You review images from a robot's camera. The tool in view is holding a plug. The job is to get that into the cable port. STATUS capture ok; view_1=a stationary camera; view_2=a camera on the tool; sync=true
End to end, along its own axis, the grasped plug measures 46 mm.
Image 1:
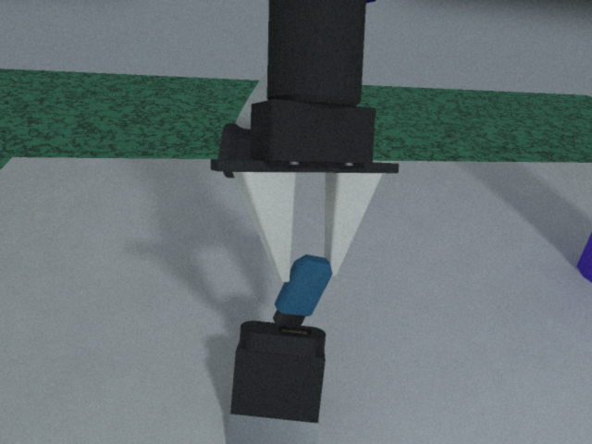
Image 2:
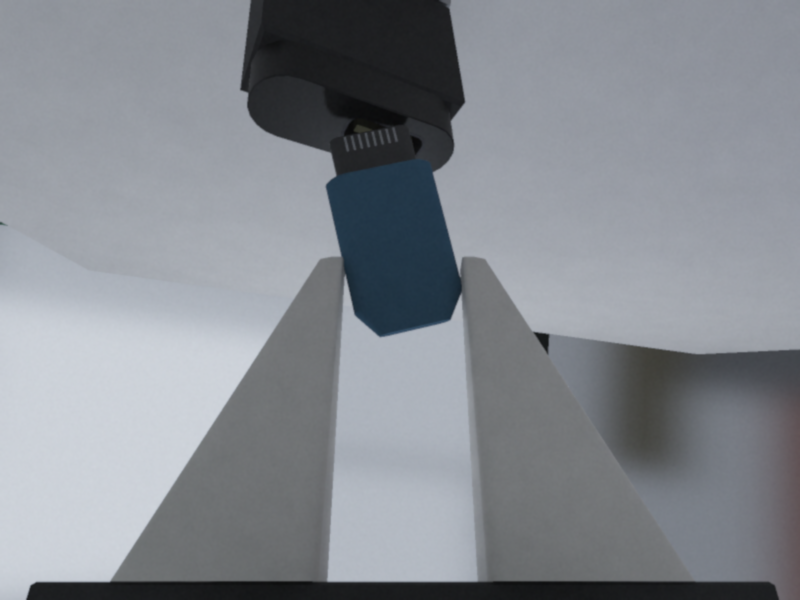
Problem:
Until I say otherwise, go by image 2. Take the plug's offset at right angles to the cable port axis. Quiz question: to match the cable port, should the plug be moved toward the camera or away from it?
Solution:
Away from it
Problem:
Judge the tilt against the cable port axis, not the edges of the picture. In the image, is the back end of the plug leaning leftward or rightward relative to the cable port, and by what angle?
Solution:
Rightward, 10°
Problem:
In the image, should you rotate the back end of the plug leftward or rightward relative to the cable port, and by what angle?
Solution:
Leftward, 10°
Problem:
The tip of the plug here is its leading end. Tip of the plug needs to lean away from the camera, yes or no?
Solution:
Yes
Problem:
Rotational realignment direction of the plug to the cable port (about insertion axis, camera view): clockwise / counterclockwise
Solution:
clockwise
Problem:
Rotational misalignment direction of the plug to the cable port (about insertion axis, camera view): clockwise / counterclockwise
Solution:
counterclockwise
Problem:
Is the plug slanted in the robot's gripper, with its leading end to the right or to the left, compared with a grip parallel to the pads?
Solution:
left
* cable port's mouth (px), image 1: x=294, y=330
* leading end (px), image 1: x=286, y=321
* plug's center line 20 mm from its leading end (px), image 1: x=299, y=295
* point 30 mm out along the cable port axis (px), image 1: x=299, y=282
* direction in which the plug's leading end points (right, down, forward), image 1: [-0.39, 0.85, 0.34]
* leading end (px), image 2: x=368, y=137
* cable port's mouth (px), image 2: x=383, y=139
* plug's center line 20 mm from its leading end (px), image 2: x=388, y=217
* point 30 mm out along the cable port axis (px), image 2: x=390, y=240
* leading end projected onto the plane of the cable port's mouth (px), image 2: x=368, y=126
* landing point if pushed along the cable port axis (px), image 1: x=286, y=327
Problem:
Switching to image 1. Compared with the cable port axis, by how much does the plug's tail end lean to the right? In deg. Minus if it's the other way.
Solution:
18
